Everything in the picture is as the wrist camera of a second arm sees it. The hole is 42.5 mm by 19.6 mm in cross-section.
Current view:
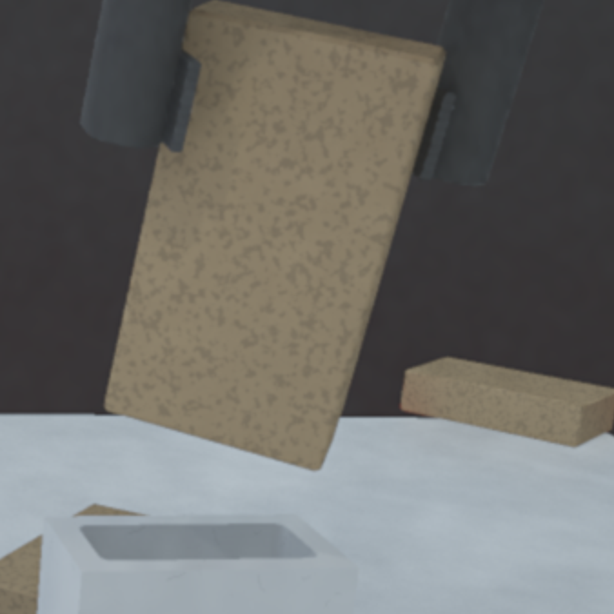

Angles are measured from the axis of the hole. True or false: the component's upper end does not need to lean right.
true
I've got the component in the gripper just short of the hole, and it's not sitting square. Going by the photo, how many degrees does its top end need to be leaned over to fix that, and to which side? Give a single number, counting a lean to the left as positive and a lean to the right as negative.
8°
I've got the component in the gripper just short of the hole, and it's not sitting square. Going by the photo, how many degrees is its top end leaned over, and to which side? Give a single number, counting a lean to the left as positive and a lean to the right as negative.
-8°
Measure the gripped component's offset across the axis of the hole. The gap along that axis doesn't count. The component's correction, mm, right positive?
-2 mm
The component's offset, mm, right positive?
2 mm
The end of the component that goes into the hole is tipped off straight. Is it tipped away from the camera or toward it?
away
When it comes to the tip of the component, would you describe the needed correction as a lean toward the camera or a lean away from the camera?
Toward
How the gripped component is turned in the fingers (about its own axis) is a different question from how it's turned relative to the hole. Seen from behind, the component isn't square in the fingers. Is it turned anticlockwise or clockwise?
clockwise
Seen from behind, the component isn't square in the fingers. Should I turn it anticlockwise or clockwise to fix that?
anticlockwise
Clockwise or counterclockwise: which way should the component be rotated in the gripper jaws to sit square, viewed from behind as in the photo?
Counterclockwise
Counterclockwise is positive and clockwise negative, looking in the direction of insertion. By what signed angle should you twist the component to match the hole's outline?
+30°
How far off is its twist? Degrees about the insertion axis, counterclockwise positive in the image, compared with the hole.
-30
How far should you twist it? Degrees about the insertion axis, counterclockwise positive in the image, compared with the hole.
+30
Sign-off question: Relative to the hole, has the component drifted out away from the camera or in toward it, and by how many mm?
In toward the camera, 7 mm
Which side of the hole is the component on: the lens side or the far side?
the lens side
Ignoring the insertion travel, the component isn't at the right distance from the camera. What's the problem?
It's too close to the camera.
